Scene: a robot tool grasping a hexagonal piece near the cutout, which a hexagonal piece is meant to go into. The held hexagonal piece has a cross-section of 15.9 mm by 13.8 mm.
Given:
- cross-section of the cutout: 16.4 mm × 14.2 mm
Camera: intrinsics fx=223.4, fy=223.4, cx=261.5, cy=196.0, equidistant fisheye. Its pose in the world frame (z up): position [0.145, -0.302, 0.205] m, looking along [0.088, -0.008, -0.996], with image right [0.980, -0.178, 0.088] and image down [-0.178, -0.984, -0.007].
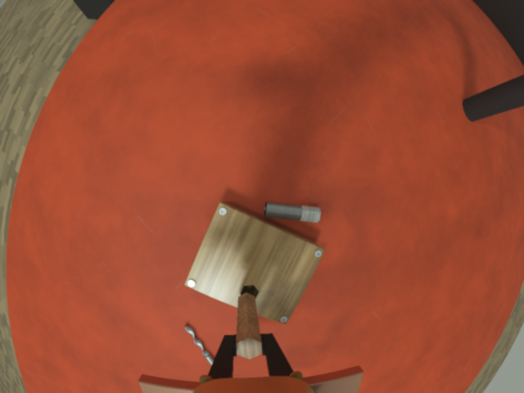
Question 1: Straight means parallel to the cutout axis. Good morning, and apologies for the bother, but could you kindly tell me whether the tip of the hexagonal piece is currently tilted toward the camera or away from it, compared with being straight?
Away
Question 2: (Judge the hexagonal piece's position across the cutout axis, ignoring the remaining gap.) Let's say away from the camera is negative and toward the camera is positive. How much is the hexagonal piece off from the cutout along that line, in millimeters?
-4.5 mm
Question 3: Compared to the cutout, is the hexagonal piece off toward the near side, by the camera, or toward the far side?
Toward the far side, 4.5 mm.
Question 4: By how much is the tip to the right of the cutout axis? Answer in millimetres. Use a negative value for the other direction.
-2.8
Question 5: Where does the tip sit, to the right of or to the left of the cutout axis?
Left
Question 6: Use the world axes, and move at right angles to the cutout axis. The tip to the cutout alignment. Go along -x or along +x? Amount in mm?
3.4 mm +x
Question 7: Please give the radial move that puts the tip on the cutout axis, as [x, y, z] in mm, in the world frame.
[3.4, 4.0, 0.0]
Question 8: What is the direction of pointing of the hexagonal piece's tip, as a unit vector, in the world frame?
[0.00, -0.04, -1.00]
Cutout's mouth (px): (249, 292)
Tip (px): (246, 301)
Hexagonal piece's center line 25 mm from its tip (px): (247, 314)
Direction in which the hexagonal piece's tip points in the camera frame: [-0.08, 0.04, 1.00]
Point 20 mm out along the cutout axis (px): (250, 303)
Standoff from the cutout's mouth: 6.7 mm
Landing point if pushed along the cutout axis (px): (246, 297)
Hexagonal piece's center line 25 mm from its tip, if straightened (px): (247, 315)
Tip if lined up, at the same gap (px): (249, 296)
